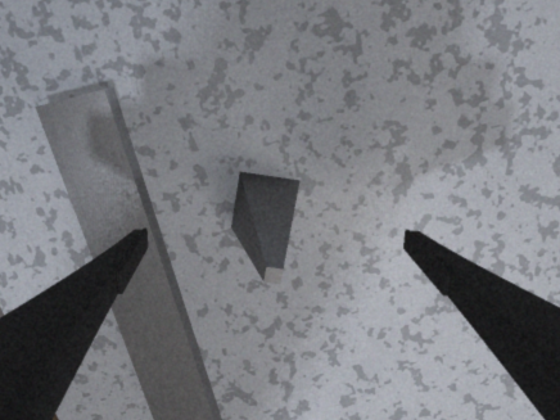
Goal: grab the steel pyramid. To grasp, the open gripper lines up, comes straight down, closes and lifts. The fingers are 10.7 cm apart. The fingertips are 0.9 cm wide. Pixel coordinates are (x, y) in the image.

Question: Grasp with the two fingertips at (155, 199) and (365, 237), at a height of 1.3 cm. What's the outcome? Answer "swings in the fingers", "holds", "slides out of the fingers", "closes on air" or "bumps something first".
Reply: holds
